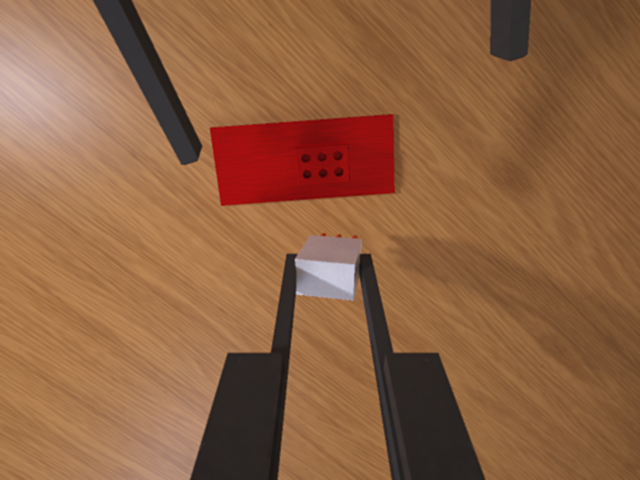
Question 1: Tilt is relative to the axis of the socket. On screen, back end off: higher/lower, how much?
Lower, 7°
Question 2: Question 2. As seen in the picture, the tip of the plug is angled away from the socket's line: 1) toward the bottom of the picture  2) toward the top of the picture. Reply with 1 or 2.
2
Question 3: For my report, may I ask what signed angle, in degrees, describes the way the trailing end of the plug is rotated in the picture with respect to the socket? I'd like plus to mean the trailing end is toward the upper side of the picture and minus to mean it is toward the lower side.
-7°
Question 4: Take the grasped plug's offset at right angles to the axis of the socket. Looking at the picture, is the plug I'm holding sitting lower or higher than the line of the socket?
lower
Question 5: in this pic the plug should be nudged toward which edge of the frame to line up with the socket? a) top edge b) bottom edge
a
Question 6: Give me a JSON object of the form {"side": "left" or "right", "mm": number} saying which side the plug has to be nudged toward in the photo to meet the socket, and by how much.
{"side": "left", "mm": 8}
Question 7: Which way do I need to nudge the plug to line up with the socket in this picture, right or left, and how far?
Left, 8 mm
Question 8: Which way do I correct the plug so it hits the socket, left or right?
left
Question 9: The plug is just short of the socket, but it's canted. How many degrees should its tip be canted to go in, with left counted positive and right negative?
+13°
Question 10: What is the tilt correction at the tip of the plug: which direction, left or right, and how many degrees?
Left, 13°
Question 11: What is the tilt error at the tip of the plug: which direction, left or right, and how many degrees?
Right, 13°
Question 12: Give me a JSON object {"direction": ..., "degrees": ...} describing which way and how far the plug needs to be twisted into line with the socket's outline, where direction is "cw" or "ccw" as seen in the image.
{"direction": "ccw", "degrees": 5}
